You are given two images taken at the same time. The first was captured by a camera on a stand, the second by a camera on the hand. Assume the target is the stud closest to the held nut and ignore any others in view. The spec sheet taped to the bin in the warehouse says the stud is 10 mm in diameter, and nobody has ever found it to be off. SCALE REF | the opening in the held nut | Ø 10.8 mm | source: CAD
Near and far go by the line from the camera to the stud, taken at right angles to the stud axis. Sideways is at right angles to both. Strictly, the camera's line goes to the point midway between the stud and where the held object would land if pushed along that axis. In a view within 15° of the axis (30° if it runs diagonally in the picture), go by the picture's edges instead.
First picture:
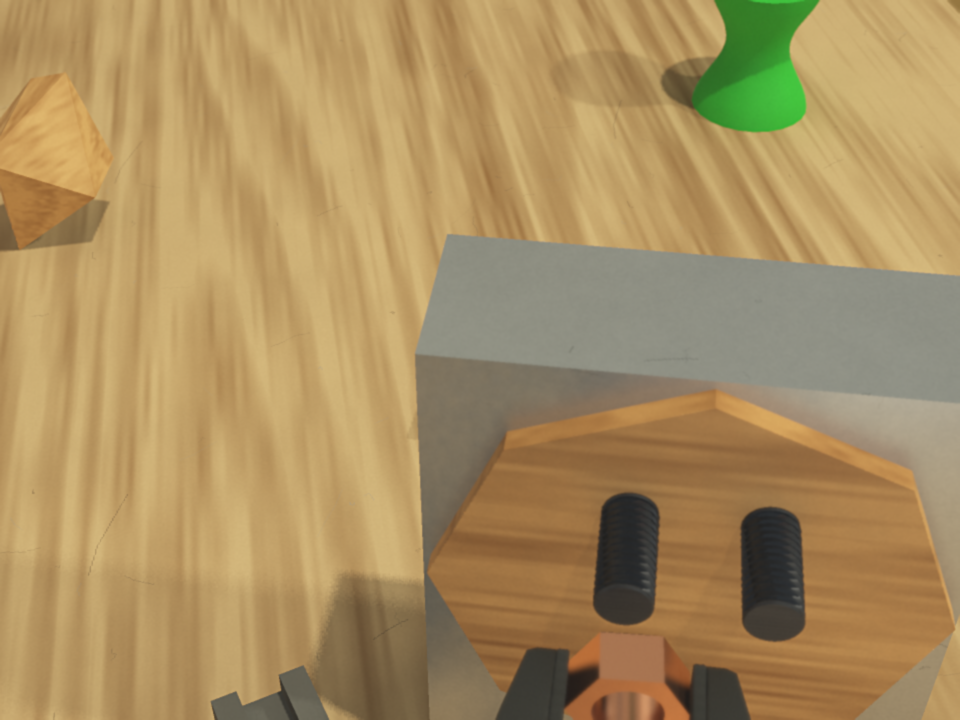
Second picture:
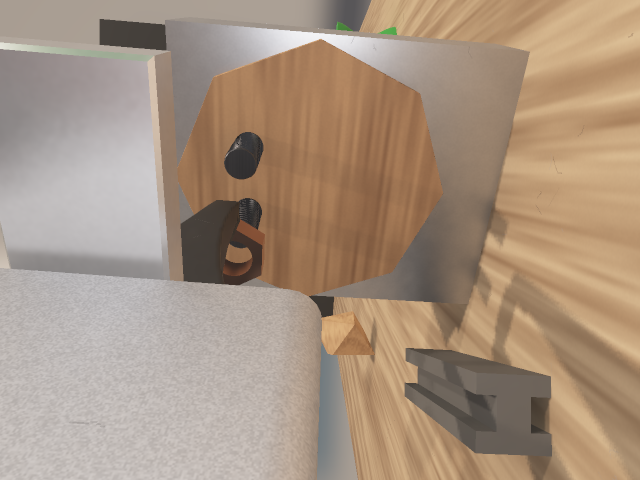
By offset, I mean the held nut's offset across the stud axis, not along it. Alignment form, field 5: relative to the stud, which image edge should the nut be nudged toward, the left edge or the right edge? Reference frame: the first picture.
Left edge

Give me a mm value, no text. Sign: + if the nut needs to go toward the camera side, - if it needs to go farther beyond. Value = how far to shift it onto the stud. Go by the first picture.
1

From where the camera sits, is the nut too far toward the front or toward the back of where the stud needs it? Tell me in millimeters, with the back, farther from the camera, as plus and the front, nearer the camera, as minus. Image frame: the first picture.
+1 mm

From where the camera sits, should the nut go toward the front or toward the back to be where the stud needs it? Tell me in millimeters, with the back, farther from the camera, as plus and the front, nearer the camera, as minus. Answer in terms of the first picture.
-1 mm

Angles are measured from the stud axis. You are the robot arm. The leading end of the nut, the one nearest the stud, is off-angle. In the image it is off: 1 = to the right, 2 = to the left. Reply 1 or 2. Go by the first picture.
2

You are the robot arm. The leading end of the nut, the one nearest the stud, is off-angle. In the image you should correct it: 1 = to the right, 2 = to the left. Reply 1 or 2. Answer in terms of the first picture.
1

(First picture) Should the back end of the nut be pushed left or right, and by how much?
Left, 3°
